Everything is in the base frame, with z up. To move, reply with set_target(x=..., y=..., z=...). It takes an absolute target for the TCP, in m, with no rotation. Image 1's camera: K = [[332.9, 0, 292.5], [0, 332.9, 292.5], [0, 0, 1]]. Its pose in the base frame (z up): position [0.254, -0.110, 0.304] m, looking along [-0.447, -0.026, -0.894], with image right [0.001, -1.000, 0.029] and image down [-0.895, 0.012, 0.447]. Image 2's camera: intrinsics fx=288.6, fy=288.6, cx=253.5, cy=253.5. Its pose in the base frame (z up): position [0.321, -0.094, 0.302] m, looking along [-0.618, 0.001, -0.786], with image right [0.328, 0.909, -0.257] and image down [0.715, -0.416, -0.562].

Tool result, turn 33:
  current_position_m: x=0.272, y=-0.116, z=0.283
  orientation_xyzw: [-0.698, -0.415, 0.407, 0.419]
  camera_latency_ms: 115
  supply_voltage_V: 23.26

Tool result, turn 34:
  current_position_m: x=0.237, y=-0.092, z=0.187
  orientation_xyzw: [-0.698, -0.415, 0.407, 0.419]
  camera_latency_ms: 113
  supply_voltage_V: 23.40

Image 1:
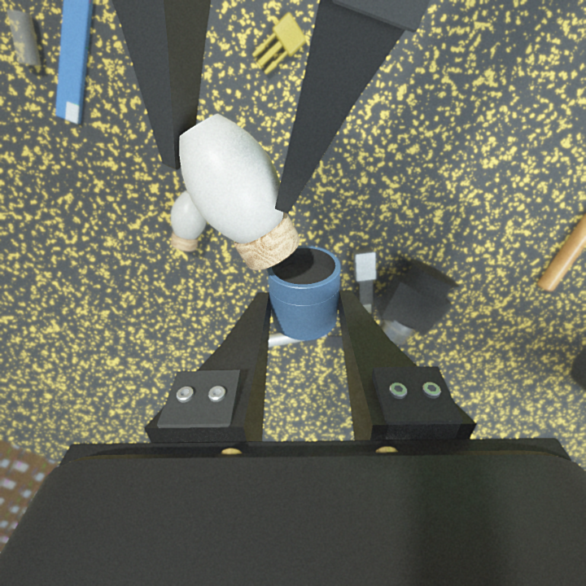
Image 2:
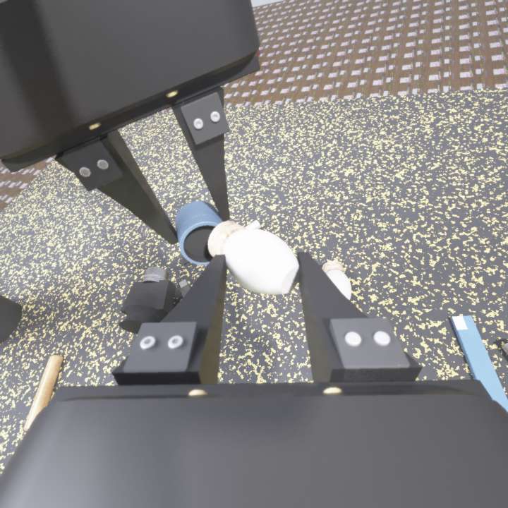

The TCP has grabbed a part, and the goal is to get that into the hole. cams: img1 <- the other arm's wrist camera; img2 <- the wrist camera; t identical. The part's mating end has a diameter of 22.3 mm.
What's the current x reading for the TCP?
0.237 m
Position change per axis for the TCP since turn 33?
x=-0.035, y=0.024, z=-0.096
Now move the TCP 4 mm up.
set_target(x=0.237, y=-0.092, z=0.191)
